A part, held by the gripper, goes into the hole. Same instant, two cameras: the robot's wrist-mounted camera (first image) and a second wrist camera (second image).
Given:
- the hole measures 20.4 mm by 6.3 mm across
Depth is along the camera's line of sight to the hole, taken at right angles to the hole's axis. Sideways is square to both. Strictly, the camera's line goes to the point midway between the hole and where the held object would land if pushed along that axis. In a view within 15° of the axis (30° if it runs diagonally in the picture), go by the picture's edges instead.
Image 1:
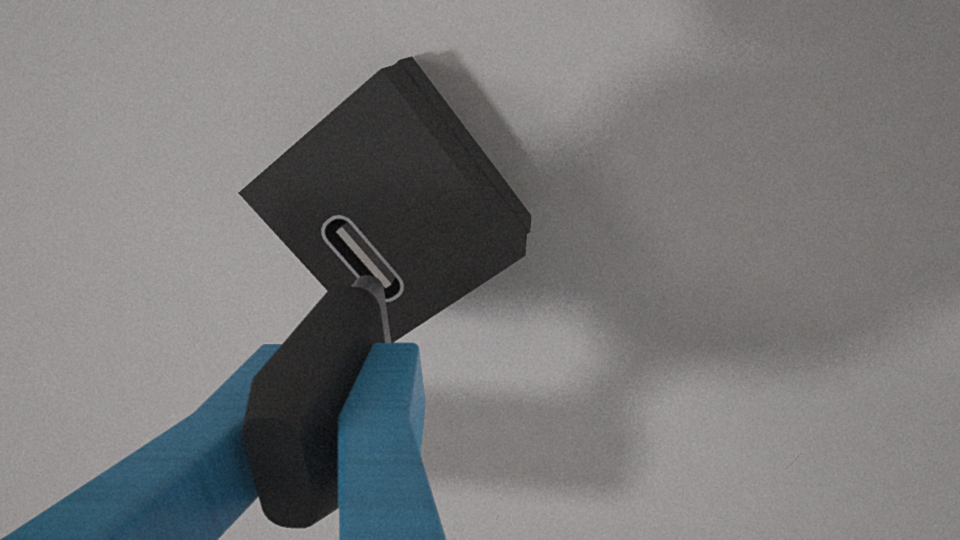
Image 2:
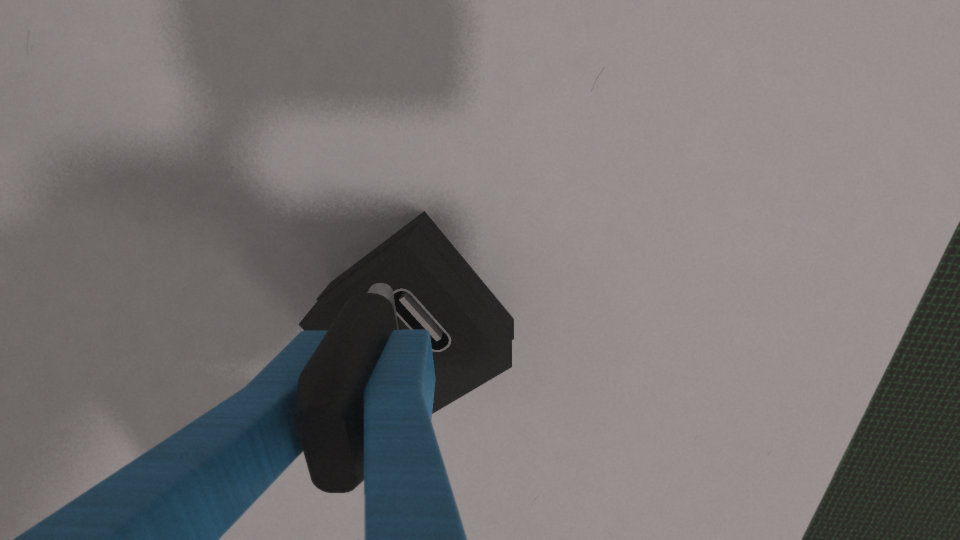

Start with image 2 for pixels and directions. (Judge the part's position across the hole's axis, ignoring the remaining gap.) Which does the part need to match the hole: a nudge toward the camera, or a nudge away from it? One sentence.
It needs a nudge away from the camera.

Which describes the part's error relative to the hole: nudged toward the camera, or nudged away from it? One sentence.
It's nudged toward the camera.

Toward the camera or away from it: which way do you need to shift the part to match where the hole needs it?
Away

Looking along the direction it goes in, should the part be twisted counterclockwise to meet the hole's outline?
Yes.

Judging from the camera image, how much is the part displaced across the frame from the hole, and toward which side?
7.9 mm toward the left

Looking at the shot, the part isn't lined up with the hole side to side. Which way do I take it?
Right
